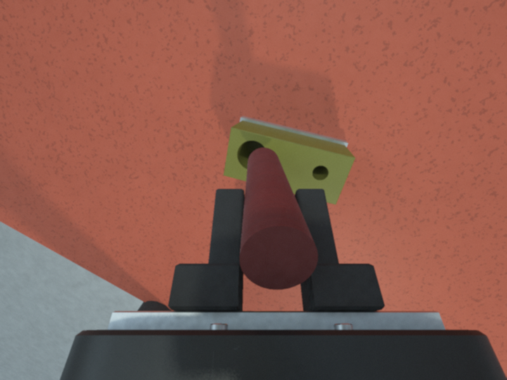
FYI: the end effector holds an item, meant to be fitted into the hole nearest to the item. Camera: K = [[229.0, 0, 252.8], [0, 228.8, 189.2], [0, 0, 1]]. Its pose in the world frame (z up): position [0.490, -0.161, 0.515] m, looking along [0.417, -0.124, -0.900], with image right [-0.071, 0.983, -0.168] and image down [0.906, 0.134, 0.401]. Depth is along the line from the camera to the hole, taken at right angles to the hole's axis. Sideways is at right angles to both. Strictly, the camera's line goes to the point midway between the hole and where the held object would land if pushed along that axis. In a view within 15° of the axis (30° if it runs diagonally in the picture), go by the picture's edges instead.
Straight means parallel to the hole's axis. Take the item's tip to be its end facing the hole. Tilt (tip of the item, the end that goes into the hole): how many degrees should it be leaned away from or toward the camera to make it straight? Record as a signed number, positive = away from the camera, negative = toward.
-6°

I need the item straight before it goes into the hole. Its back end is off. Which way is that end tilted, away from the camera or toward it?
Toward the camera.

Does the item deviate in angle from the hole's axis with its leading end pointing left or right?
left

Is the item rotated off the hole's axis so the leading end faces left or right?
left

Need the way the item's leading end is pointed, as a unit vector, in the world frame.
[0.05, -0.16, -0.99]

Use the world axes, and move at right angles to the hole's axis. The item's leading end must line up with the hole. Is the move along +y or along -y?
-y

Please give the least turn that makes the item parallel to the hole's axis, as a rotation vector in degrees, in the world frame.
[9, 3, 0]

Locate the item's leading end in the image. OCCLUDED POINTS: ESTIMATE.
(263, 163)

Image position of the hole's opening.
(252, 155)

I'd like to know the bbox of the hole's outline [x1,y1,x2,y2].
[237, 140, 267, 170]

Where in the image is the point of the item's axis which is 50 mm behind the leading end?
(267, 187)

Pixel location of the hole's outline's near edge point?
(259, 142)

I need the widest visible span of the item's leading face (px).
31 px

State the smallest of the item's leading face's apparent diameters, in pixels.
30 px

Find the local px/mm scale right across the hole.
1.2

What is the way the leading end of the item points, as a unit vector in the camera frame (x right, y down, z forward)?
[0.00, -0.37, 0.93]

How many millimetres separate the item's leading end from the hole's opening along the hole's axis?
Unclear from this far: probably 13 to 33 mm. A closer look would help.

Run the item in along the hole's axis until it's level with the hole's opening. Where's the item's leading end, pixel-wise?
(266, 156)

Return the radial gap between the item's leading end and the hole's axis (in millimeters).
11.7 mm

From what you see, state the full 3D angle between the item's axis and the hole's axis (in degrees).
10°
